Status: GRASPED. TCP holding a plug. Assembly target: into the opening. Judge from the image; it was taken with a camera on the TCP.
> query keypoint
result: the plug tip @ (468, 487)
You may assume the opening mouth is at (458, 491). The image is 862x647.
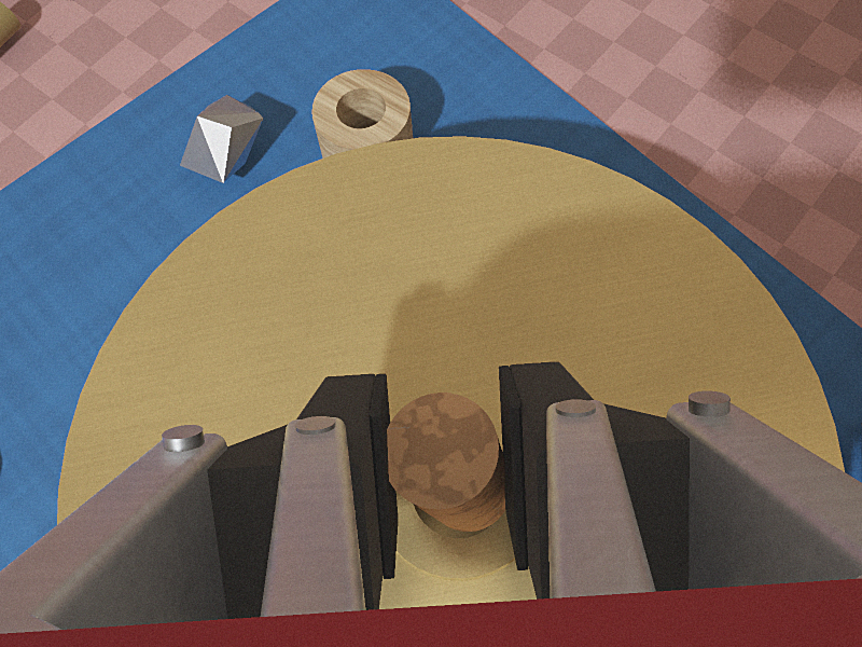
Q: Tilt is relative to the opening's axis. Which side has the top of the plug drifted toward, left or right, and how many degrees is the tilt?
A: Left, 8.3°
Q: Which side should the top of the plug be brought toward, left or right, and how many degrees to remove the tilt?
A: Right, 8.3°
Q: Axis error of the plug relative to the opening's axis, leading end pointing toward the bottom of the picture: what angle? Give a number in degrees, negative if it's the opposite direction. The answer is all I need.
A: -3.1
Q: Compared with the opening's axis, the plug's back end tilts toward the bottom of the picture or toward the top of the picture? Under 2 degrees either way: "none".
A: down
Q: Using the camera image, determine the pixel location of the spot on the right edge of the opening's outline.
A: (505, 490)
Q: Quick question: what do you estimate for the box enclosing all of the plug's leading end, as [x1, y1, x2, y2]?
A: [425, 445, 511, 531]
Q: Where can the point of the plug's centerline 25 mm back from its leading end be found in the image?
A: (442, 453)
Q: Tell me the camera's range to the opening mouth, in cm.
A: 15.0 cm
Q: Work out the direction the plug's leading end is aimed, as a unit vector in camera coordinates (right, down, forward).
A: [0.18, 0.36, 0.92]
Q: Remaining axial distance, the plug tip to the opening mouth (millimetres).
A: Hard to tell when looking along the axis: about 0 to 14 mm. A look from the side would settle it.
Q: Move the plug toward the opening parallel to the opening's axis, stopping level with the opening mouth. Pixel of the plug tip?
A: (468, 493)
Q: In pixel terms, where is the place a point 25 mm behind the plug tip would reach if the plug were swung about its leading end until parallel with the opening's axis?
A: (468, 443)
